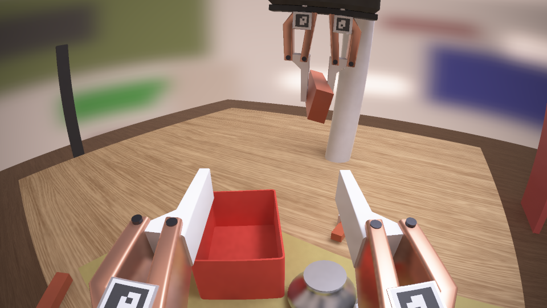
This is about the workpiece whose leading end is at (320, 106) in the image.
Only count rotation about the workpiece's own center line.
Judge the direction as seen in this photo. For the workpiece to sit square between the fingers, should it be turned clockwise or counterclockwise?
counterclockwise

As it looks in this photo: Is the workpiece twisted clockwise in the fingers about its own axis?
yes
